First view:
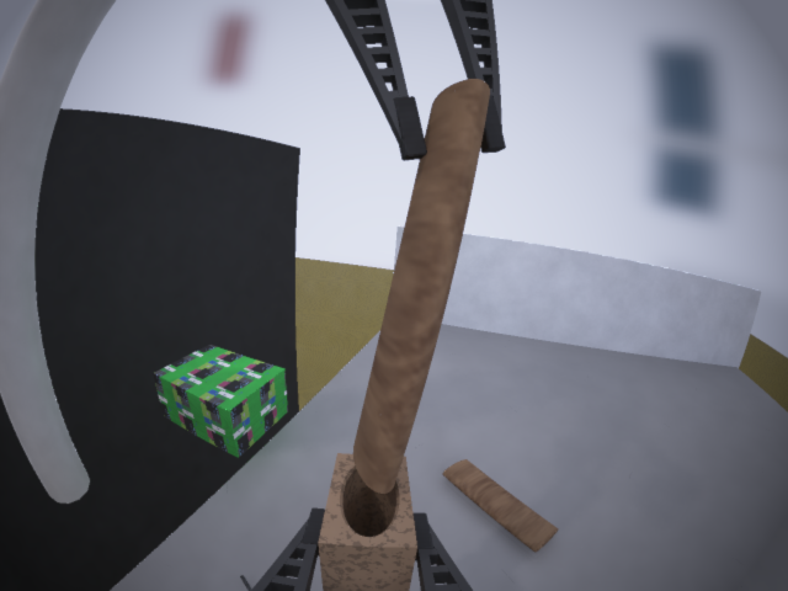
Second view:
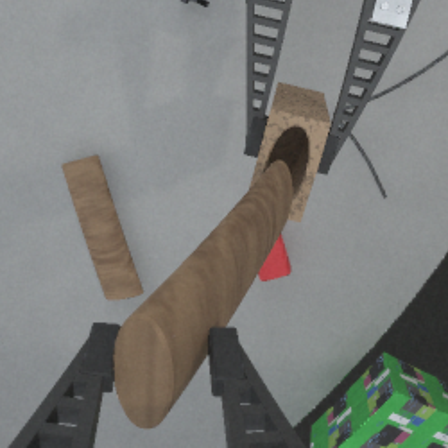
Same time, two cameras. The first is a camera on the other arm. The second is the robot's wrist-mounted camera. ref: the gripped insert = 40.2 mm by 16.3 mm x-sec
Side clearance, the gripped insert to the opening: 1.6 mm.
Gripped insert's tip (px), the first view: (373, 462)
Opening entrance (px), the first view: (369, 493)
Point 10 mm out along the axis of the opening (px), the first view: (370, 473)
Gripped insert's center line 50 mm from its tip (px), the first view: (403, 347)
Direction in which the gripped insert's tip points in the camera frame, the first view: [-0.22, 0.97, 0.11]
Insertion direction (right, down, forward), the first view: [-0.05, 0.99, 0.10]
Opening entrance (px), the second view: (286, 167)
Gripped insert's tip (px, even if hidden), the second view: (276, 198)
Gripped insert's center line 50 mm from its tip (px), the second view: (248, 238)
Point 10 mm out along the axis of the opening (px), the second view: (285, 175)
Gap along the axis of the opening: 4 mm
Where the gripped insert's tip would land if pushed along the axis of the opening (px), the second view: (276, 195)
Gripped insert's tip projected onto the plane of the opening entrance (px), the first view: (372, 470)
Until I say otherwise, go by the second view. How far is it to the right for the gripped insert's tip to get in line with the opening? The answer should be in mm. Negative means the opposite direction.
3
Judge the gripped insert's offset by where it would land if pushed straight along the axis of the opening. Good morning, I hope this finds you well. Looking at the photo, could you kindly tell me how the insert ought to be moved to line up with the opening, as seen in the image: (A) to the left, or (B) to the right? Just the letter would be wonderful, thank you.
B
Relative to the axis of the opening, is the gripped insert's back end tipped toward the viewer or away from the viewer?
Toward
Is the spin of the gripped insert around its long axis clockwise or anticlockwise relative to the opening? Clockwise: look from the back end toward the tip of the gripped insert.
Anticlockwise
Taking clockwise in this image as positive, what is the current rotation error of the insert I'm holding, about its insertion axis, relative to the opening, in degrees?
-10°
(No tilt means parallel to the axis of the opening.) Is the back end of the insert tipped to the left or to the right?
left
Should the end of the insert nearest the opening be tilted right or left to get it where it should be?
left
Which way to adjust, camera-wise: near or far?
Near.
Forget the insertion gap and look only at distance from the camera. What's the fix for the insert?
Move it toward the camera.
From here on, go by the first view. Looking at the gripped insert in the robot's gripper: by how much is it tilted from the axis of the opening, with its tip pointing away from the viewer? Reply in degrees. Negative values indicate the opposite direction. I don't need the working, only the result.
1
